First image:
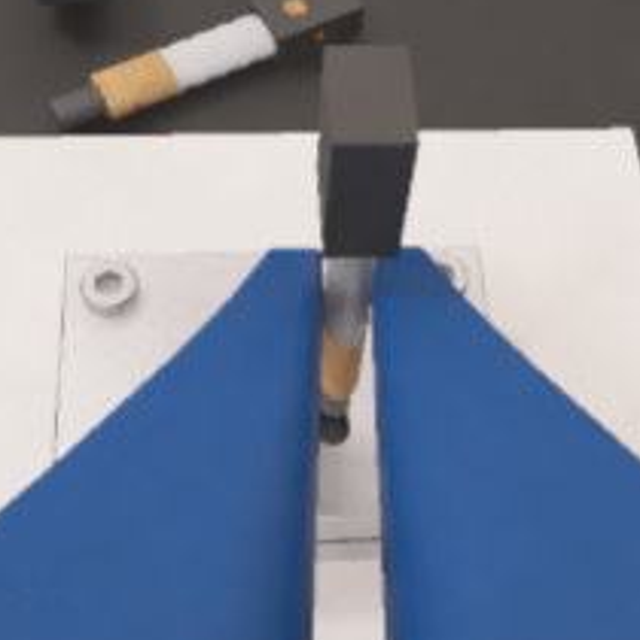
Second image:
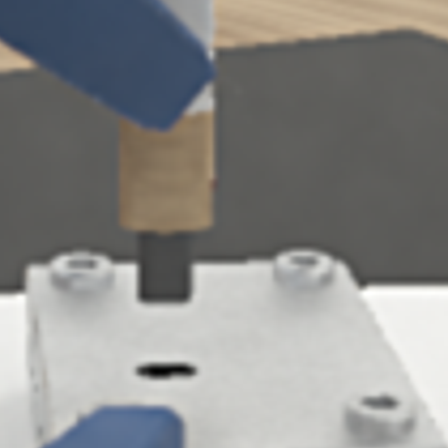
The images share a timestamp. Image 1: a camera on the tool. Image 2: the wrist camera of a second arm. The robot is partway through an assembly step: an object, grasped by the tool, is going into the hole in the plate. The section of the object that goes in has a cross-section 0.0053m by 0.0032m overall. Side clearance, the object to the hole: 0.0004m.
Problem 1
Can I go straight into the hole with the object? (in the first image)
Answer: Yes. It's lined up and straight, so guide it straight in.

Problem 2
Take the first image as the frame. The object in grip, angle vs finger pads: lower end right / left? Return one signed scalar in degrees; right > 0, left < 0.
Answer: -4
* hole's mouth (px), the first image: (332, 421)
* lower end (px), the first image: (334, 395)
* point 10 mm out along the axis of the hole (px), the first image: (337, 380)
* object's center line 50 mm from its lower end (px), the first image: (370, 94)
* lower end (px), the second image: (164, 299)
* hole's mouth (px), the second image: (166, 370)
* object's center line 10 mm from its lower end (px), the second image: (165, 196)
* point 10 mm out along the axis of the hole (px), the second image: (167, 270)
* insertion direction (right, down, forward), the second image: [-0.08, 0.92, 0.38]
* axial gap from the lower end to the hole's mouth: 7.1 mm
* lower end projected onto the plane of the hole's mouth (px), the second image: (163, 370)
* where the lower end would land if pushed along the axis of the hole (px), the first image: (330, 423)
